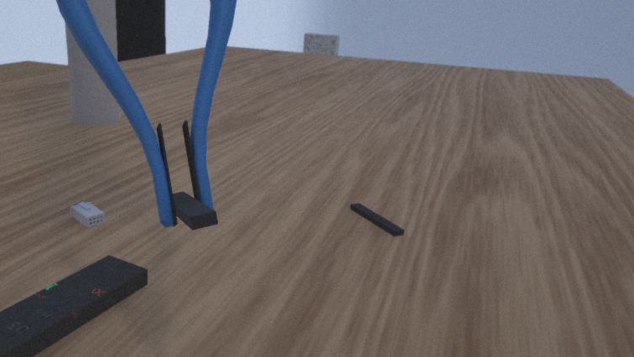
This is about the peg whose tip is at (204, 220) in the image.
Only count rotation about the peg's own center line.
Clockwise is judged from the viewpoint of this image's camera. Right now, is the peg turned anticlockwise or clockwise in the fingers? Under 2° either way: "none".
Anticlockwise
